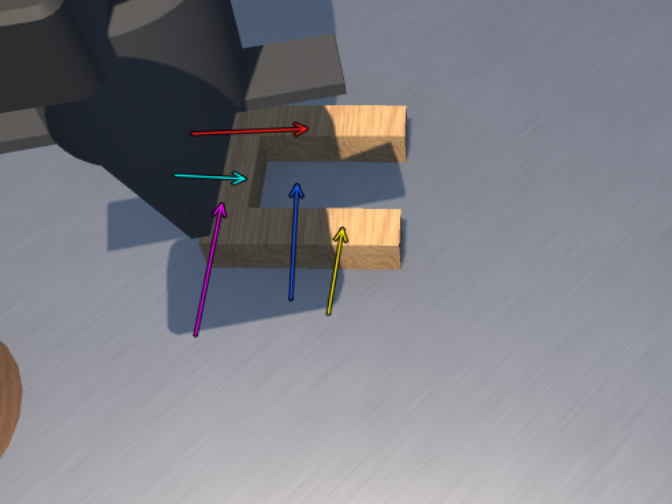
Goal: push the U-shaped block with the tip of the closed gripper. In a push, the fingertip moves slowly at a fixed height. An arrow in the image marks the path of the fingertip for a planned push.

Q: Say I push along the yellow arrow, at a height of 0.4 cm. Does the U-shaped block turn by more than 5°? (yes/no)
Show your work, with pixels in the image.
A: The push goes from [328, 313] to [342, 229].
In the image, it goes mostly up.
The center of mass is at [296, 183]. Projected to the push's height, it's at [298, 191].
The push's line passes right of the center of mass.
Pushing up, right of the center of mass, turns it counterclockwise.
Answer: yes
